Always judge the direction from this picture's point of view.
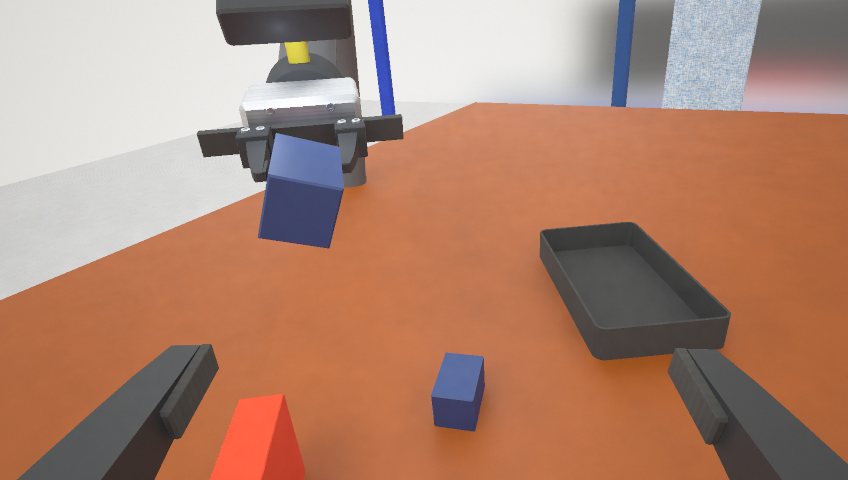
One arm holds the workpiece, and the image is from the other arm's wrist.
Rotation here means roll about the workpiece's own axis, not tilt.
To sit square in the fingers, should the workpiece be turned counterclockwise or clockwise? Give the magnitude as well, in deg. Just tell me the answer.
Counterclockwise, 19°
